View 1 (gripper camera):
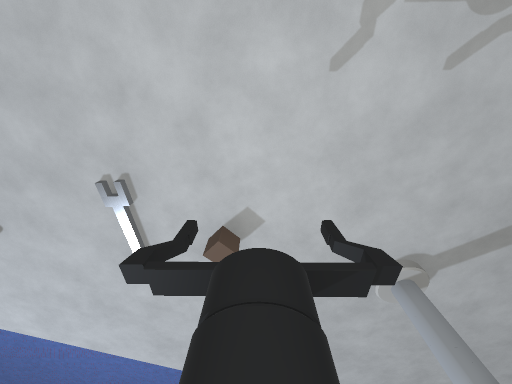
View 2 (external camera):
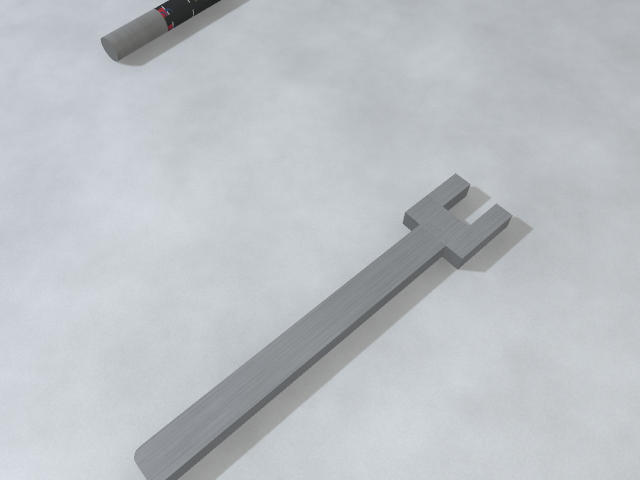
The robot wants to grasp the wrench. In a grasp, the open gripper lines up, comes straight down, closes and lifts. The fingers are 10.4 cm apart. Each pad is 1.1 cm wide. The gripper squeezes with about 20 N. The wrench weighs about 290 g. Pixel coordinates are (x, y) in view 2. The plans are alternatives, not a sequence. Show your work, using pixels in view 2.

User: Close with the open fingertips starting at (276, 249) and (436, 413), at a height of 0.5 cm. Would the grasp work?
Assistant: Way in: clear.
The fingers overlap it by 0.5 cm from their tips.
Width at the pads: 1.6 cm
Once gripped, the pads press on it head-on.
Weight: about 290 g
Center of mass: (353, 303), 0.9 cm horizontally from the middle of where it's gripped
The pads can hold that.
Answer: Yes.

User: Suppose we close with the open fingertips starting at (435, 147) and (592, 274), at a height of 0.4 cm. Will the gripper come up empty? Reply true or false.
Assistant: Way in: clear.
Between the pads: nothing. They close 0.2 cm to the side of it.
Answer: true

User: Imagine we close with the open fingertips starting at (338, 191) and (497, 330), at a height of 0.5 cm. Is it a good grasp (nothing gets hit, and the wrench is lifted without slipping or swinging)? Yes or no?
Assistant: Way in: clear.
The fingers overlap it by 0.5 cm from their tips.
Width at the pads: 1.6 cm
Once gripped, the pads press on it head-on.
Weight: about 290 g
Center of mass: (353, 303), 3.9 cm horizontally from the middle of where it's gripped
The pads can hold that.
Answer: Yes

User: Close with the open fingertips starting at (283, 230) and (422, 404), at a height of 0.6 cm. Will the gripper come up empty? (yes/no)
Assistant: Way in: clear.
The fingers overlap it by 0.4 cm from their tips.
Width at the pads: 1.7 cm
Once gripped, the pads press on it about 5° from head-on.
Weight: about 290 g
Center of mass: (353, 303), 0.5 cm horizontally from the middle of where it's gripped
The pads can hold that.
Answer: no
